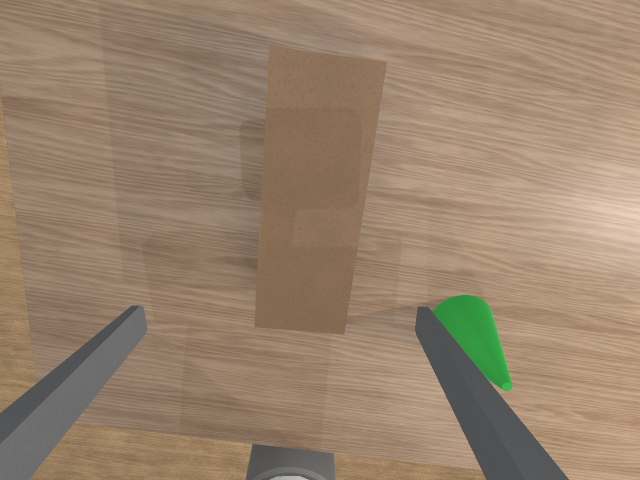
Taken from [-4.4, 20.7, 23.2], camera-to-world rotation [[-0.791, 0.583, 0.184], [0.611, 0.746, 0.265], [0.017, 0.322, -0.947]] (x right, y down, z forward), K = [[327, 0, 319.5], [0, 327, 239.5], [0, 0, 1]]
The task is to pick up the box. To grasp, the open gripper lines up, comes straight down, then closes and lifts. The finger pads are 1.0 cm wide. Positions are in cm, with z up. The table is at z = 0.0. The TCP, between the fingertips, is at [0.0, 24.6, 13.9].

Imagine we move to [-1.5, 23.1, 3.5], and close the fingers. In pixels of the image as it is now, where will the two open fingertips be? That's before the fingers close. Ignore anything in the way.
[226, 192] and [372, 193]

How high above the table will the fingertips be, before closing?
3.5 cm

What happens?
It's held firmly, and lifts cleanly.

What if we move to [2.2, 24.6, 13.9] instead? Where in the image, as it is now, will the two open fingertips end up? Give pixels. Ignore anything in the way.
[99, 352] and [361, 352]

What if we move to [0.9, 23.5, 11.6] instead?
[136, 277] and [364, 278]

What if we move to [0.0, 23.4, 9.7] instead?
[170, 245] and [373, 246]

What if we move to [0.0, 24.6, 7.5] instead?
[207, 248] and [379, 249]

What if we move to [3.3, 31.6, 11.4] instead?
[235, 428] and [421, 427]

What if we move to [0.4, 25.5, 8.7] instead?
[206, 275] and [387, 275]

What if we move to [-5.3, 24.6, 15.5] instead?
[258, 234] and [611, 237]
